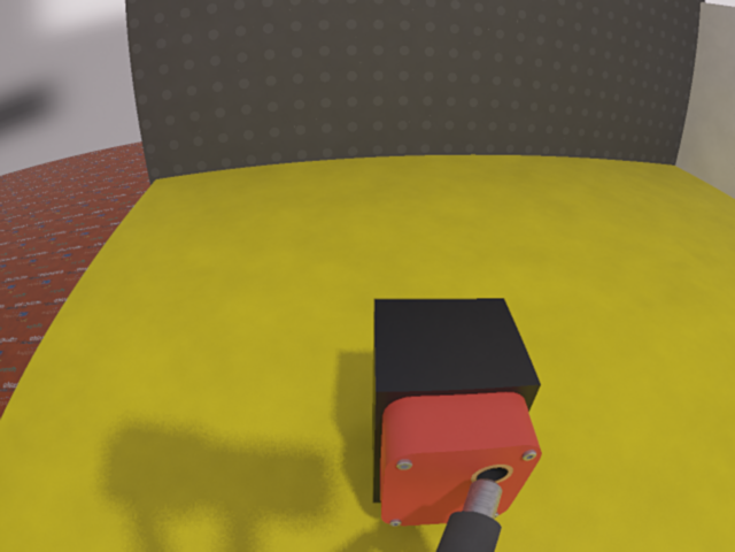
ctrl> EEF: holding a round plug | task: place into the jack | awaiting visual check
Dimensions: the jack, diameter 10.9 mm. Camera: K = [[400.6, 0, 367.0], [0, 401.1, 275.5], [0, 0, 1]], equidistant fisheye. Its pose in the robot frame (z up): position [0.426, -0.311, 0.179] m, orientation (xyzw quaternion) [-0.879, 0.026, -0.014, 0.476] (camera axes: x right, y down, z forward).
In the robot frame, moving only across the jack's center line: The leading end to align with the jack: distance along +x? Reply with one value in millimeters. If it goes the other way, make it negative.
3
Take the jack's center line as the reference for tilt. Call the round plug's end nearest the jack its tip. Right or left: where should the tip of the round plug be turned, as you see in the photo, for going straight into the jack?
left
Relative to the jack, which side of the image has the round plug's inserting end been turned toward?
Right
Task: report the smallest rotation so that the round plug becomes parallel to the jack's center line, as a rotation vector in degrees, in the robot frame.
[-2, 0, 25]
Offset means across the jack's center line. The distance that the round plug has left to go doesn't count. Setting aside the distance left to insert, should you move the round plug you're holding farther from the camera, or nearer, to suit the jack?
Farther
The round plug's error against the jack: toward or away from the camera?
Toward
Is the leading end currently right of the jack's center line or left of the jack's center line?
Left
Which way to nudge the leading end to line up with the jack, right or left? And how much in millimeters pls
2 mm right
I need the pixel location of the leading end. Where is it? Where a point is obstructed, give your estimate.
[487, 484]
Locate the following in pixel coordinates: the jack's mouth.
[492, 475]
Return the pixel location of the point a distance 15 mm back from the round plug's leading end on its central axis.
[474, 526]
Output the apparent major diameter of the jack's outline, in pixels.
34
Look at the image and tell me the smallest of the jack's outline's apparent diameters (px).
14
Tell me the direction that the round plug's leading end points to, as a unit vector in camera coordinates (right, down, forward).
[0.42, -0.52, 0.74]
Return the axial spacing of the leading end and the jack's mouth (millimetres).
4
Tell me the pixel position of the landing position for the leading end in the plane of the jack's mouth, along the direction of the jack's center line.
[485, 472]
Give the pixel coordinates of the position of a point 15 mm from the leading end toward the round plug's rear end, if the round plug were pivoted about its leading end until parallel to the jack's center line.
[495, 527]
